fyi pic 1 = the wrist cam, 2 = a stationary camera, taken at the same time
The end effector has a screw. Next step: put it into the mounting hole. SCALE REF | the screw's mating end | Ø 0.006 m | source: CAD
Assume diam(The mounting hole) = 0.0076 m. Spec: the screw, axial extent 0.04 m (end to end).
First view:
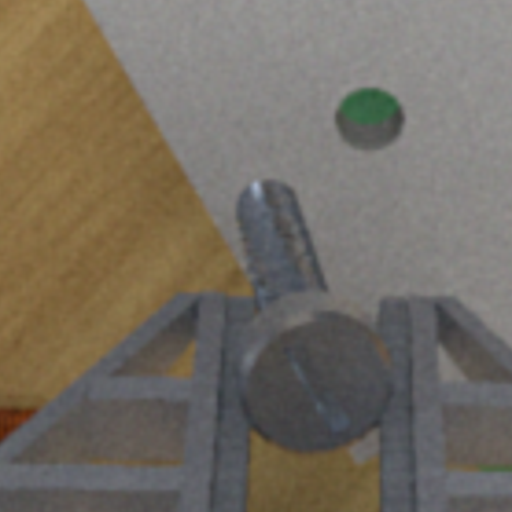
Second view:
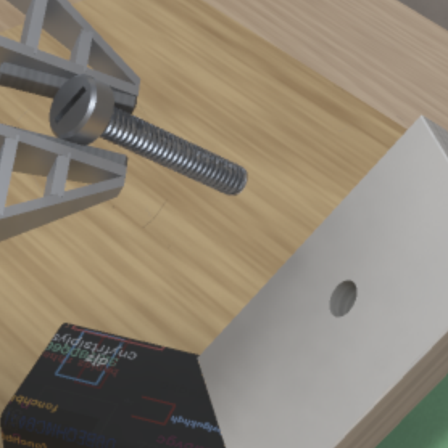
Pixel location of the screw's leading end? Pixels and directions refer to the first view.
[267, 208]
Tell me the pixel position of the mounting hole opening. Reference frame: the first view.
[369, 119]
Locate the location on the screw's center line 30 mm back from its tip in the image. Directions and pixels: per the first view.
[302, 333]
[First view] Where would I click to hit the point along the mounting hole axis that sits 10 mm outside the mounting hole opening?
[371, 155]
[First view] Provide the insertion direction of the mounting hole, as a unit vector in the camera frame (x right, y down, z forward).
[-0.01, -0.31, 0.95]
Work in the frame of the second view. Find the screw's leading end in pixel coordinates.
[236, 181]
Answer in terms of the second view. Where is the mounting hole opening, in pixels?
[343, 298]
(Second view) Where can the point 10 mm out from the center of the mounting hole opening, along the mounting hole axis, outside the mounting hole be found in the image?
[305, 280]
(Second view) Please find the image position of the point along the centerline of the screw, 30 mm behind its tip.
[115, 125]
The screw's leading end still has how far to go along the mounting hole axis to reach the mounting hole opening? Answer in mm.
32.1 mm
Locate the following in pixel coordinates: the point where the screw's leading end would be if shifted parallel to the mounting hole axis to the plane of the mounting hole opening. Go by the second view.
[359, 246]
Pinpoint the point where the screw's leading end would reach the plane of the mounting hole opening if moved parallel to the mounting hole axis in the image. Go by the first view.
[277, 85]
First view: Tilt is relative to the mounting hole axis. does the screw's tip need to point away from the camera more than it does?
no
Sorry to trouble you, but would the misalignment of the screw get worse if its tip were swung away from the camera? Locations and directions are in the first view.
Yes
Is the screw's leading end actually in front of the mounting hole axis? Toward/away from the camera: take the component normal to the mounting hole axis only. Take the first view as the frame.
Yes
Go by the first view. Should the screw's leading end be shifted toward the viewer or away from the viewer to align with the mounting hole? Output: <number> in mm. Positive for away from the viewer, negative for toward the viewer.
3.9
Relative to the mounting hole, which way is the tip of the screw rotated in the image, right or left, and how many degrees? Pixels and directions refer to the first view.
Left, 7 degrees
